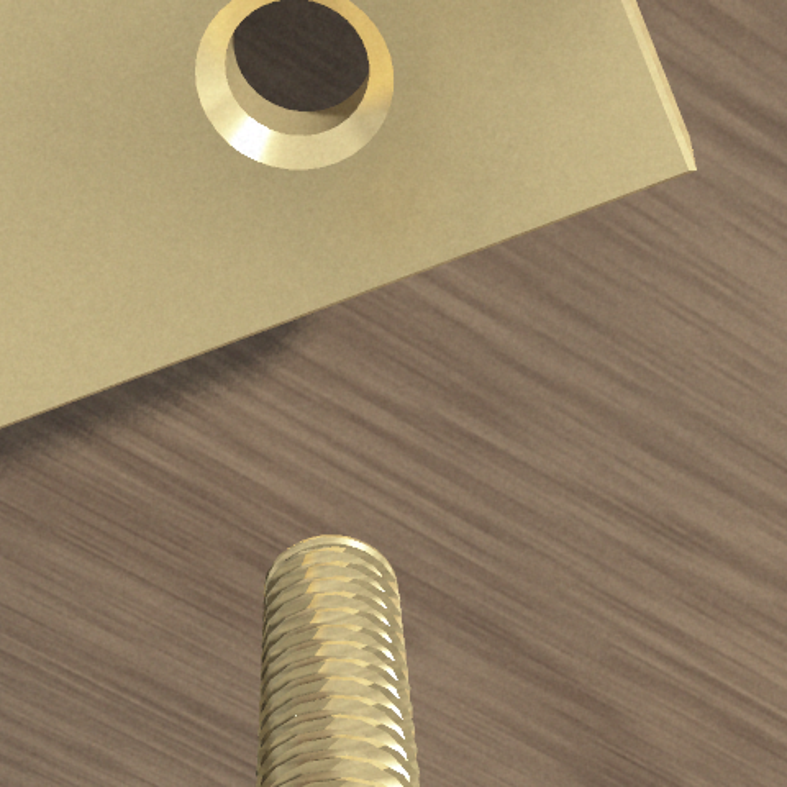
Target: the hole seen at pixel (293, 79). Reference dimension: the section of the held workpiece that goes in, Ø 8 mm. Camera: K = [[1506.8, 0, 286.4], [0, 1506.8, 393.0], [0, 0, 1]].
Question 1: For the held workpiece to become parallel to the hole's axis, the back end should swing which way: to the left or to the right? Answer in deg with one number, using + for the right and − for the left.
-5

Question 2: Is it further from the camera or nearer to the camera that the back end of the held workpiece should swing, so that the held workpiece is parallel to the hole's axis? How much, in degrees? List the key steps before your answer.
Leading end at (331, 589)
10 mm back along its center line: (334, 697)
If it were straight, that would be at (312, 719)
The difference has a component of 22.9 px nearer to the camera
At about 13.22 px/mm, that's 22.9 / 13.22 = 1.7 mm
Its back end leans asin(1.7 / 10) = 10° that way, so its leading end points further from the camera
Answer: Further, 10 degrees

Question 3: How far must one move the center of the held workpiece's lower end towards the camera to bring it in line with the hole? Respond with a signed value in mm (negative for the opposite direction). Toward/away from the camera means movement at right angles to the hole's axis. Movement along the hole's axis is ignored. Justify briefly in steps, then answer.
Leading end at (331, 589), hole at (293, 79)
Gap along the axis ≈ 21.7 mm
Pushed straight in, it lands at (361, 375)
Its miss has a component of 276.3 px further from the camera
Scale that way ≈ 13.32 px/mm
Offset = 276.3 / 13.32 = 20.7 mm
Answer: +20.7
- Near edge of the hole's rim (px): (305, 10)
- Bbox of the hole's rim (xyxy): [221, 8, 367, 146]
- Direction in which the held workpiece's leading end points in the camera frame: [0.01, -0.45, 0.89]
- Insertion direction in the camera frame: [0.12, -0.58, 0.81]
